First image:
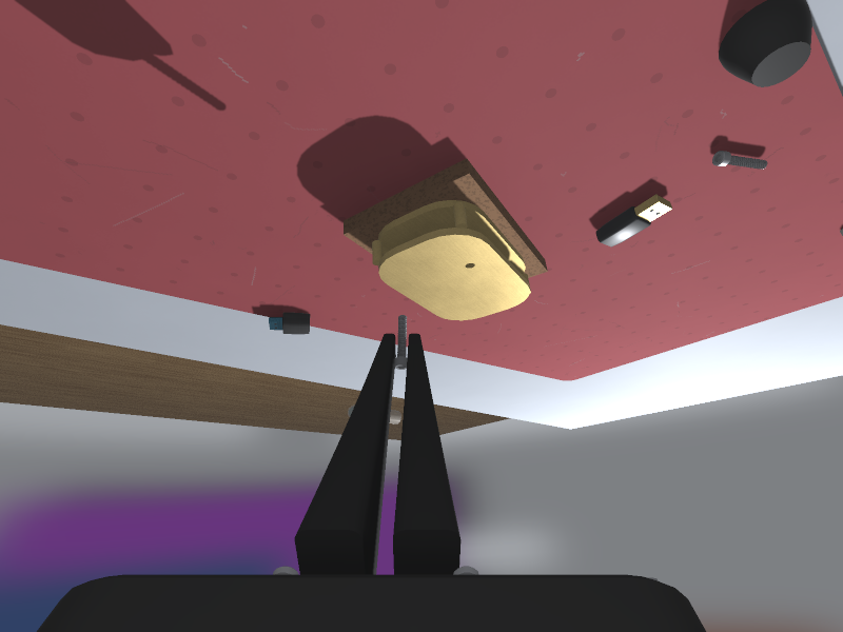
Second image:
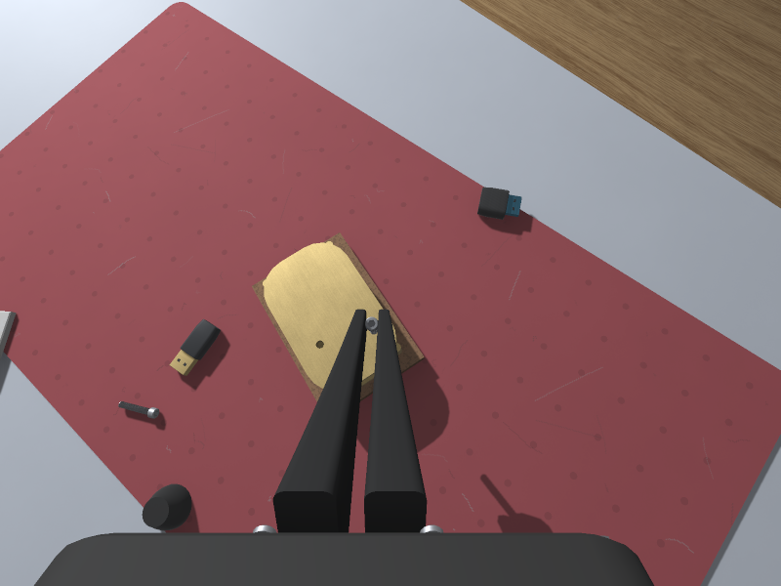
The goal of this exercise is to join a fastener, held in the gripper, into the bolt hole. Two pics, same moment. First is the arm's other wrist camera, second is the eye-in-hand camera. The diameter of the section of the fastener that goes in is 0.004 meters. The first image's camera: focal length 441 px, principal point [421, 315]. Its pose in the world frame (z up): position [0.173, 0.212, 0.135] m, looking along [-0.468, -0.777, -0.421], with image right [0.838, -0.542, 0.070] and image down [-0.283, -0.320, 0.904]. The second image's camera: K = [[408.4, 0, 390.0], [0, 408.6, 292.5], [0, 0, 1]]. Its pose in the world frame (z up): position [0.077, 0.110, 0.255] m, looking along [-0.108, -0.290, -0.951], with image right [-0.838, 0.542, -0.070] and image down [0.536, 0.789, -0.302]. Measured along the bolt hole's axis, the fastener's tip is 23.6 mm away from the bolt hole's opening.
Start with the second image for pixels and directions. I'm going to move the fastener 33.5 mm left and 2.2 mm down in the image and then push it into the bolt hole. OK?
Not yet. Tilt the fastener's tail end 4° left and 5° up in the image, pivoting on its tip. Then make that move, and guide it straight in.
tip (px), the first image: [402, 316]
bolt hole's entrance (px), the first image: [470, 265]
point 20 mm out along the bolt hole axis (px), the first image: [475, 303]
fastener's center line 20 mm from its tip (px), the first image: [401, 356]
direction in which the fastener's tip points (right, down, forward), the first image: [0.00, -0.87, 0.49]
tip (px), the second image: [373, 330]
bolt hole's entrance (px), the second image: [319, 344]
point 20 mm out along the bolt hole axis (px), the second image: [311, 337]
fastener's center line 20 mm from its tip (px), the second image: [372, 325]
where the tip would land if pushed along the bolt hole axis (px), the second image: [378, 339]
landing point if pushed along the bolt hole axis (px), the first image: [400, 272]

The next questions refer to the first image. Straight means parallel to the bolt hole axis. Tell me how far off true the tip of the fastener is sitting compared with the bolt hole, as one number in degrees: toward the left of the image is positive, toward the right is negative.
-4°

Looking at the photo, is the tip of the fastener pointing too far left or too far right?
It's pointing too far right.
